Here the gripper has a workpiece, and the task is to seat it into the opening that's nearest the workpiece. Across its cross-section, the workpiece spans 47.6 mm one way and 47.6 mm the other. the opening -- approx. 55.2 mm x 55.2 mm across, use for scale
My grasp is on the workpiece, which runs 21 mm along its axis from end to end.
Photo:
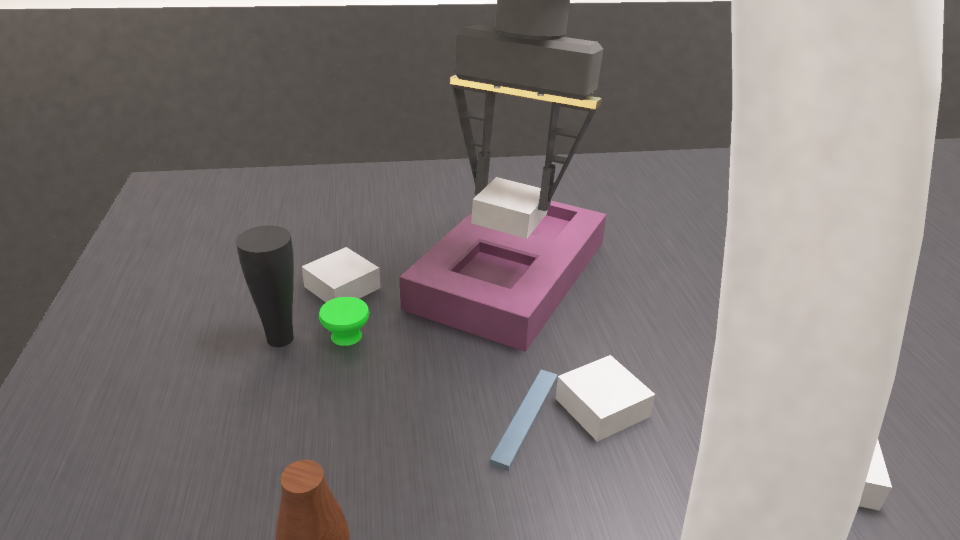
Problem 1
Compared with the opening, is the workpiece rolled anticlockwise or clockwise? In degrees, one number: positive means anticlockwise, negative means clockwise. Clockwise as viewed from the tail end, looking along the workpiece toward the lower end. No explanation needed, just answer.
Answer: 2.9
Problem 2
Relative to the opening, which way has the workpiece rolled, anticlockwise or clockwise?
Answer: Anticlockwise
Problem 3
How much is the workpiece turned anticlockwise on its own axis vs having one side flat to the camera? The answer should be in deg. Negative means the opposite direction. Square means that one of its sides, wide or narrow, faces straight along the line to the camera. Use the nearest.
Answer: -18.8
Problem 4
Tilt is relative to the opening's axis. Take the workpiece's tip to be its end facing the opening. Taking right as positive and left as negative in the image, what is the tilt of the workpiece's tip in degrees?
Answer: -2.7°
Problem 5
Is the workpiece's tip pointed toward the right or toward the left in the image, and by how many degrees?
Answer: Toward the left, 2.7°
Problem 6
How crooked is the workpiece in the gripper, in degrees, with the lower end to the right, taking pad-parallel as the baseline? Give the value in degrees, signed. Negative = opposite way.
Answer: -2.0
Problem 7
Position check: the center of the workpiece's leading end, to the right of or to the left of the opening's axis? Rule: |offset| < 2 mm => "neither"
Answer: Right
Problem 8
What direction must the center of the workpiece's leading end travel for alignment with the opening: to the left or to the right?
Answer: Left
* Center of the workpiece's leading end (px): (509, 218)
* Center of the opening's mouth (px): (494, 262)
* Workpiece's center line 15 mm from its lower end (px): (511, 202)
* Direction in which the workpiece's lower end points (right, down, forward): [-0.07, 0.84, 0.54]
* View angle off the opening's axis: 57.6°
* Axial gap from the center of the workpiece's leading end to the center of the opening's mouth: 44.6 mm
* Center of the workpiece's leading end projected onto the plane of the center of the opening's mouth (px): (507, 264)
